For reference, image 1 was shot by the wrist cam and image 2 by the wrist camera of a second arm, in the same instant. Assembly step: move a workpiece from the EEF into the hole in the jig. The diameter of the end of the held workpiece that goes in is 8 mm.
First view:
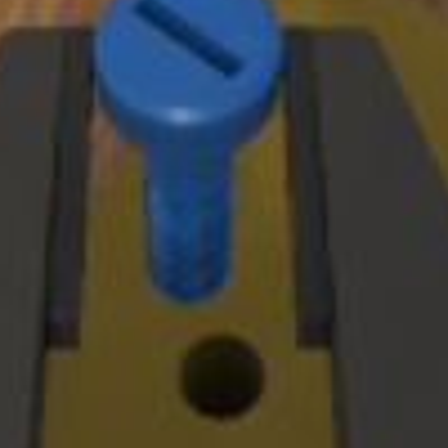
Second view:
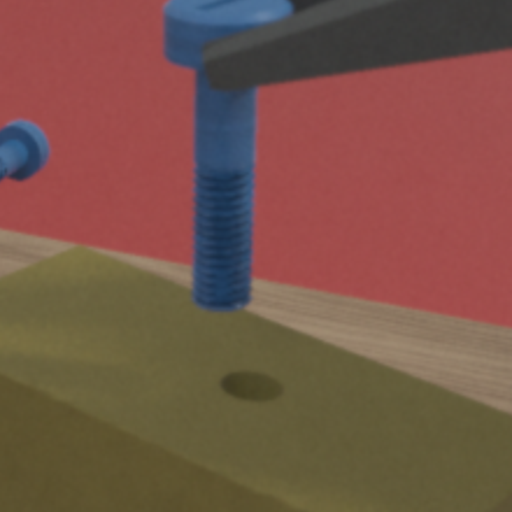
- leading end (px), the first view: [188, 267]
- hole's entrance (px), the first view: [221, 376]
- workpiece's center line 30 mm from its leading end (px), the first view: [188, 95]
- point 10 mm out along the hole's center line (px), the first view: [222, 340]
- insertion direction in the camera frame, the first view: [0.01, 0.56, 0.83]
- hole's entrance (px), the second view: [251, 386]
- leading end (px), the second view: [221, 300]
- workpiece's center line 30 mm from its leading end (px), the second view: [226, 72]
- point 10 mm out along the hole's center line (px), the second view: [261, 319]
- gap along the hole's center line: 13.7 mm
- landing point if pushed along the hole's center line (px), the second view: [209, 393]
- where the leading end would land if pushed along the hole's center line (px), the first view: [189, 320]

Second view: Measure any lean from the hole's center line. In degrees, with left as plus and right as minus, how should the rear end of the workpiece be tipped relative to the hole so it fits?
-5.5°

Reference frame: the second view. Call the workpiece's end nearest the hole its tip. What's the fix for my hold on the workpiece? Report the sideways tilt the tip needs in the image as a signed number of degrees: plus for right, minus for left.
-5.5°

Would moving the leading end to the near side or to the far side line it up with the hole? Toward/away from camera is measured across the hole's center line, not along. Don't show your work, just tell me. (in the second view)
far side

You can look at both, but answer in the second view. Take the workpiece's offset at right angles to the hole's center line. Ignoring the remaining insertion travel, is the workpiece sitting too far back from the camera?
No.

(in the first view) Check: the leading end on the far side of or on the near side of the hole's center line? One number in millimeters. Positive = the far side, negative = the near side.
5.8
